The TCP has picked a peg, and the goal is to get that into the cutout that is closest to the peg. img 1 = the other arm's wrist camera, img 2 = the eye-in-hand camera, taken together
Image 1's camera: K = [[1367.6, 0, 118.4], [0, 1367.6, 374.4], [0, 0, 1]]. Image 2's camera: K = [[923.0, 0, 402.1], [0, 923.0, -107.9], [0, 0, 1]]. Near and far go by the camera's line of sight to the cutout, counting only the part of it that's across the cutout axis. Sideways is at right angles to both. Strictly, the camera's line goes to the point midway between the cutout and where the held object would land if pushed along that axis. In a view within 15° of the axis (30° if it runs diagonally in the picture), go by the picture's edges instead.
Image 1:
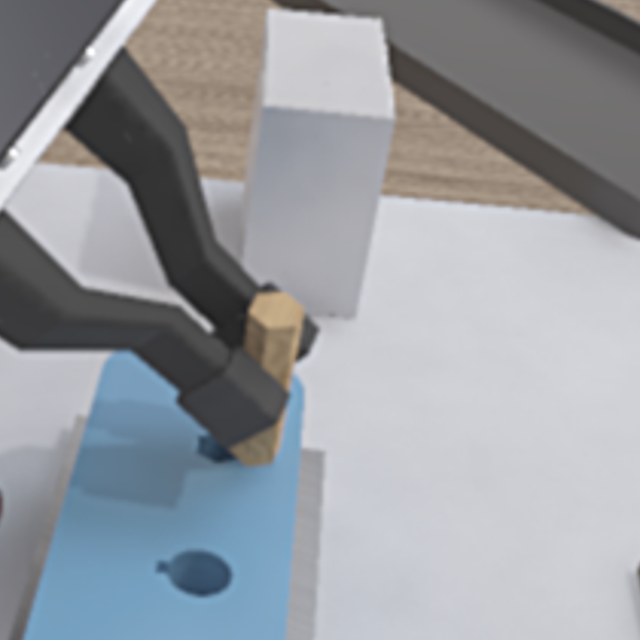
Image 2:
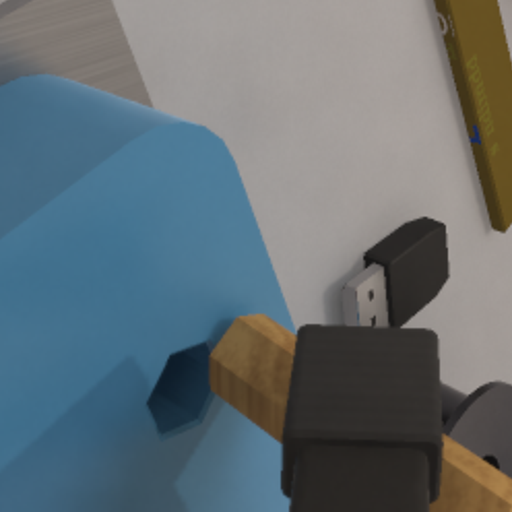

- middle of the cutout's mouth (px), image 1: (219, 445)
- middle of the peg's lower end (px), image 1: (255, 448)
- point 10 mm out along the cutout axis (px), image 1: (224, 408)
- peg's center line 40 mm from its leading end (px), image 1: (276, 313)
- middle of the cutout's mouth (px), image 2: (186, 389)
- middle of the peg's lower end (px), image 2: (237, 350)
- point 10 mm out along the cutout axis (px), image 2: (239, 423)
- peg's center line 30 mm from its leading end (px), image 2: (424, 484)
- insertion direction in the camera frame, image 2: [-0.77, -0.06, 0.63]
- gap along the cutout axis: 1 mm
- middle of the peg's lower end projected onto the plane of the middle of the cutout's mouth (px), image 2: (231, 347)
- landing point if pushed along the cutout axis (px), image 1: (254, 452)
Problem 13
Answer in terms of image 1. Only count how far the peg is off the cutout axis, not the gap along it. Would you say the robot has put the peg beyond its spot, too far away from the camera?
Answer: No
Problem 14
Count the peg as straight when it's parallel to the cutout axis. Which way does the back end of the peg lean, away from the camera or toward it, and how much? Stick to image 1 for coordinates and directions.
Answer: Toward the camera, 10 degrees.
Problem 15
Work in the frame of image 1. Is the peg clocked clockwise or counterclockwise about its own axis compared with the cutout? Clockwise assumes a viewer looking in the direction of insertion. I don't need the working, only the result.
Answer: clockwise
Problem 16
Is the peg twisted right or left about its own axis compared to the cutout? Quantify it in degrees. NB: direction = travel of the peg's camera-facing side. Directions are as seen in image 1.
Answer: left, 13°
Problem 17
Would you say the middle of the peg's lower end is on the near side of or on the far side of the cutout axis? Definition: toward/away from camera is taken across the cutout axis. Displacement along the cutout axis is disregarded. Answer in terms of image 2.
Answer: far side
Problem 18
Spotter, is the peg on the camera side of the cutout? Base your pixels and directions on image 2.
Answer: No
